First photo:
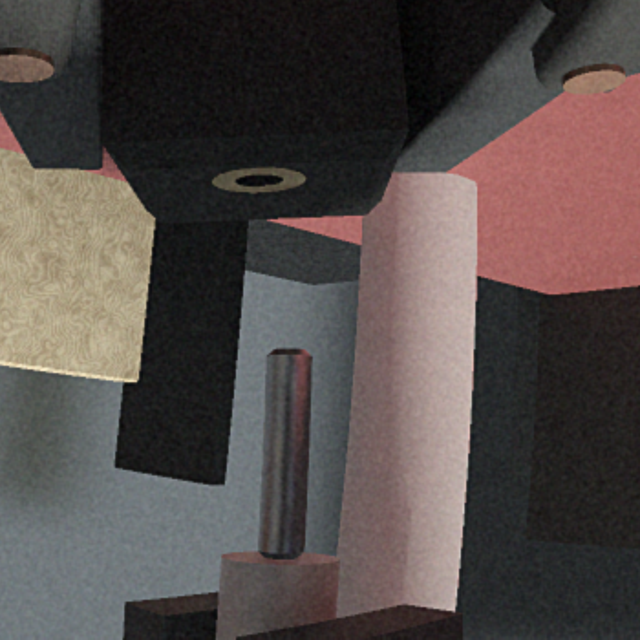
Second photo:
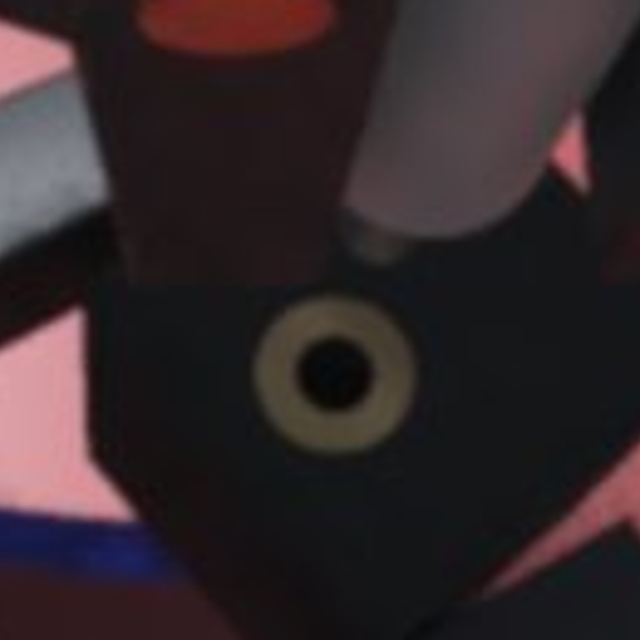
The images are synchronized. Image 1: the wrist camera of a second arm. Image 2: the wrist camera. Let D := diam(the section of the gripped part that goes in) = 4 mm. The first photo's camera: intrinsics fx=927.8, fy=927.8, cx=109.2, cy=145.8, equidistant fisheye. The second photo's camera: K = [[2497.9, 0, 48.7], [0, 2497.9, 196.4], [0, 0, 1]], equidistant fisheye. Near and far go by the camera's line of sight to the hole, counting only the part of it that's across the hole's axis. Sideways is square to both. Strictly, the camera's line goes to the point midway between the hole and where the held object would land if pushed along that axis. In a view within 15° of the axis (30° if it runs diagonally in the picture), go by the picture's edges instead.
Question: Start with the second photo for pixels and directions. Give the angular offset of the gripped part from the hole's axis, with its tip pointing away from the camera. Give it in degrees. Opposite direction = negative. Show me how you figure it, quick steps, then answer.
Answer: Tip at (378, 224)
20 mm back along its center line: (434, 98)
If it were straight, that would be at (431, 71)
The difference has a component of 23.5 px towards the camera
At about 23.92 px/mm, that's 23.5 / 23.92 = 1.0 mm
Its back end leans asin(1.0 / 20) = 3° that way, so its tip points away from the camera
Final answer: +3

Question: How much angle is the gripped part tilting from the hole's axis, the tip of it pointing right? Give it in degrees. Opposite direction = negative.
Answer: -1

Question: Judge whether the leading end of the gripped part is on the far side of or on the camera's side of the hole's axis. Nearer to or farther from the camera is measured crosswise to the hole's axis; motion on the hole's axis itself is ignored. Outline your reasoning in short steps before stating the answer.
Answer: The second photo: tip at (378, 224), hole at (334, 374)
The first photo: tip at (289, 349), hole at (259, 180)
Let g be the gap along the axis, d the offset away from the second photo's camera, and s the offset to the right in the second photo
s ≈ -0.5 mm
In the second photo it looks 7.2 mm out along the axis: 0.25 g + 0.97 d + 0.01 s = 7.2
In the first photo it looks 14.7 mm out along the axis: 0.97 g + 0.22 d + 0.13 s = 14.7
Solving: g = 14.4 mm, d = 3.7 mm
Final answer: far side
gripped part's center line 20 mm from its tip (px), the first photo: (279, 580)
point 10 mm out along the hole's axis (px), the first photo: (262, 295)
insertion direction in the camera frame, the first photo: [0.01, -0.96, 0.29]
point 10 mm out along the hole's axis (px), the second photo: (353, 324)
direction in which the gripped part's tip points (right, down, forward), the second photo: [0.02, 0.26, 0.97]
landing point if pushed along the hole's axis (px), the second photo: (349, 307)
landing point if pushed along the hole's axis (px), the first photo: (284, 187)
